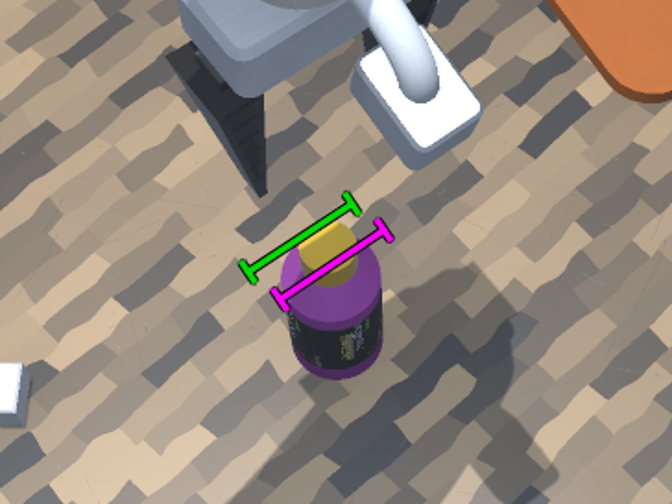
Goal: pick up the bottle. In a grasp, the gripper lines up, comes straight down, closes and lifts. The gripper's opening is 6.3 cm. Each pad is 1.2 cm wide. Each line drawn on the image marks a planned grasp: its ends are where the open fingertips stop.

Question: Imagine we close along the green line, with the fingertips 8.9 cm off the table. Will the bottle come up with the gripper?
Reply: No
